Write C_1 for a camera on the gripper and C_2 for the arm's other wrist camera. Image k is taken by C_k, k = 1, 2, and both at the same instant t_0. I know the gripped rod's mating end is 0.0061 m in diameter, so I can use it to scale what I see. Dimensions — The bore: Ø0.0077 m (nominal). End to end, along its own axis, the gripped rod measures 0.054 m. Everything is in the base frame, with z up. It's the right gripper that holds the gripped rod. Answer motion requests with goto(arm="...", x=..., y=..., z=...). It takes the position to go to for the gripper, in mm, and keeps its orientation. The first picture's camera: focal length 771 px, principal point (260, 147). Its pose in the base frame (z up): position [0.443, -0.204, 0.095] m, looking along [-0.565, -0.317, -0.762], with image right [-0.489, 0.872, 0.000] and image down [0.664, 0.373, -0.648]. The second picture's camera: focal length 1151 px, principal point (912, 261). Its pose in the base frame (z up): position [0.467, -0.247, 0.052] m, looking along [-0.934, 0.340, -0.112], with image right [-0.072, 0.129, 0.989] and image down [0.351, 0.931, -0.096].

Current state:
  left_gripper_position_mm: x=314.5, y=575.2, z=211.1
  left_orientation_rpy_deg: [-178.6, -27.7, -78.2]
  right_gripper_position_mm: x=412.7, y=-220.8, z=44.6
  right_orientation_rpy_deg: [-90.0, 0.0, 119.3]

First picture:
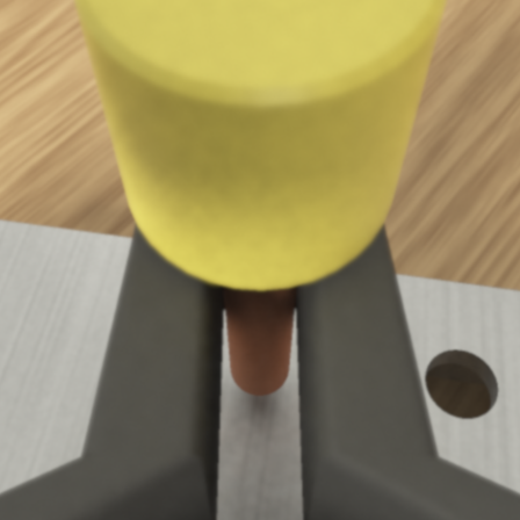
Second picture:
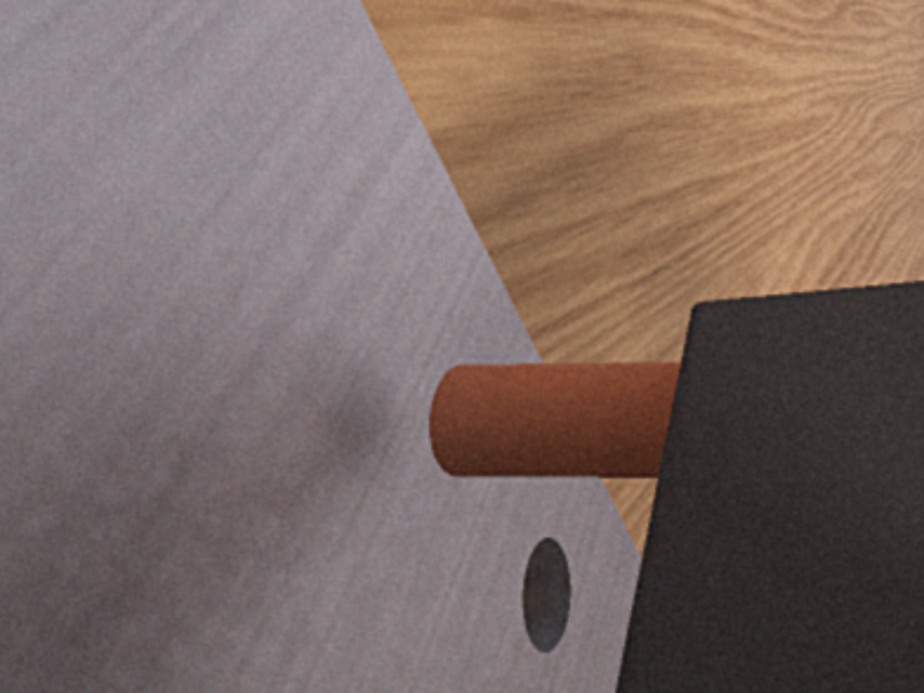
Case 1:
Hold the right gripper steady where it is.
goto(arm="right", x=412.7, y=-220.8, z=44.6)
